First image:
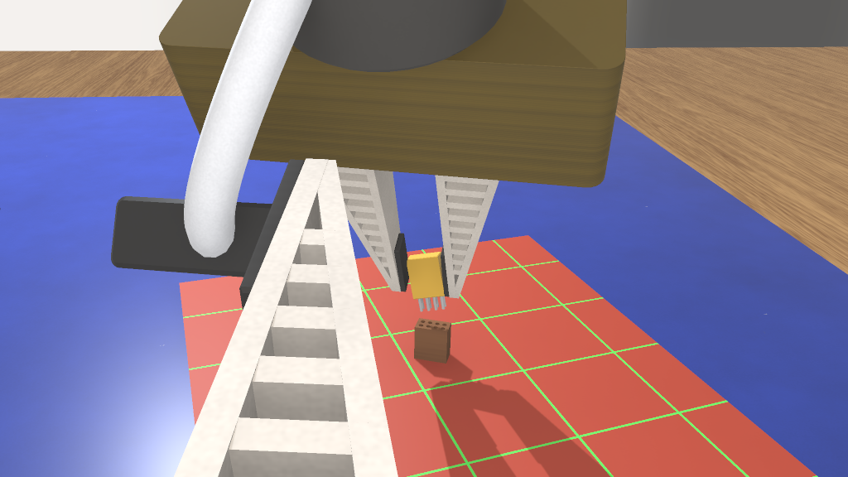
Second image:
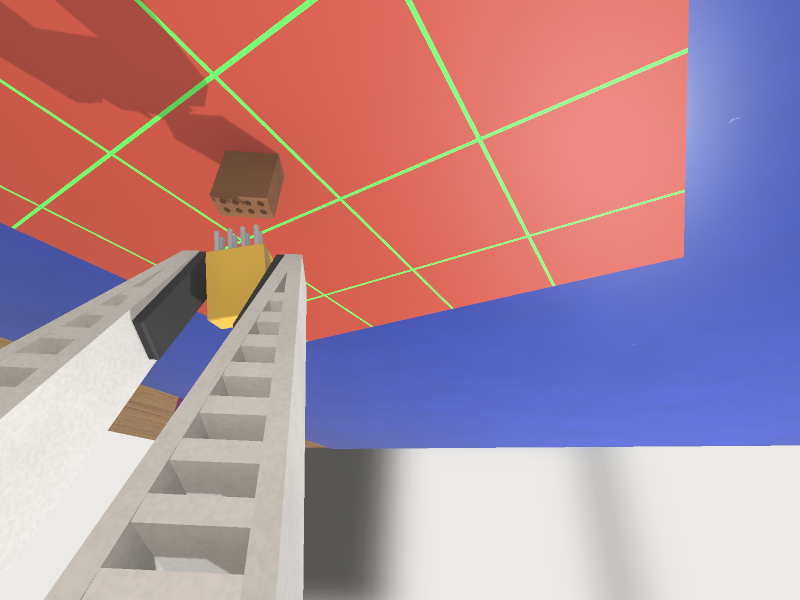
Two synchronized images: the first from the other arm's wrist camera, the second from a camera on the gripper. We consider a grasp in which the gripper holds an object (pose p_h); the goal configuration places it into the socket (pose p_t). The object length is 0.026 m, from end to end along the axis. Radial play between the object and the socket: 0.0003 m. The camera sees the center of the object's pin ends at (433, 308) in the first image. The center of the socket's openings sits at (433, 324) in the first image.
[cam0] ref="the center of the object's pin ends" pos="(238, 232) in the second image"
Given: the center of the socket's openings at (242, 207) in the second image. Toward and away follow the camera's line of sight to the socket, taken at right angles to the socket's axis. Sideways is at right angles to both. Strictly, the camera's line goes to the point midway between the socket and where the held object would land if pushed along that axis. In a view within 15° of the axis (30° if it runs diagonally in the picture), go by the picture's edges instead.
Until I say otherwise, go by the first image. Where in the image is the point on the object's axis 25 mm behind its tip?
(423, 257)

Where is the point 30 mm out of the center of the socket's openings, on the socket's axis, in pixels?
(434, 267)

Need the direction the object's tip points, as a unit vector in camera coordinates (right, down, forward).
[0.18, 0.96, 0.22]

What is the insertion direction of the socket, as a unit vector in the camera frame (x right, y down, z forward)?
[-0.02, 0.91, 0.41]

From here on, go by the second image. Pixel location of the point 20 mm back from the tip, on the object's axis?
(242, 298)

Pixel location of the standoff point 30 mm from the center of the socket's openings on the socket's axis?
(215, 299)

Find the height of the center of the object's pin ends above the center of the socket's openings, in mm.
8 mm

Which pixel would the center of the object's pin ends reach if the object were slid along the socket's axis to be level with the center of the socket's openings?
(245, 209)

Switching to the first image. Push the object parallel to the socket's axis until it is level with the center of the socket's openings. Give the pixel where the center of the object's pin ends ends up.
(432, 323)

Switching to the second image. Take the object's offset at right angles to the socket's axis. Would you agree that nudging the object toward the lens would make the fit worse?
No

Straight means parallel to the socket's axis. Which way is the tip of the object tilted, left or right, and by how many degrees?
Left, 15.9 degrees

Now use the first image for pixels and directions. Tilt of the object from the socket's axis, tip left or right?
Right
